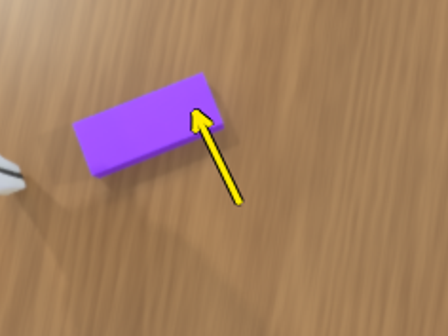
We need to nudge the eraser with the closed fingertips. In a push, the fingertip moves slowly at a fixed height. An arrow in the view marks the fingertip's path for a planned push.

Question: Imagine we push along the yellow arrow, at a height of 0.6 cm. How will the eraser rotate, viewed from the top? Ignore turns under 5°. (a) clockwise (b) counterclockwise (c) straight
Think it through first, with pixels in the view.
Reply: The push goes from (238, 201) to (195, 113).
In the view, it goes mostly up.
The center of mass is at (150, 126).
The push's line passes right of the center of mass.
Pushing up, right of the center of mass, turns it counterclockwise.
Answer: b
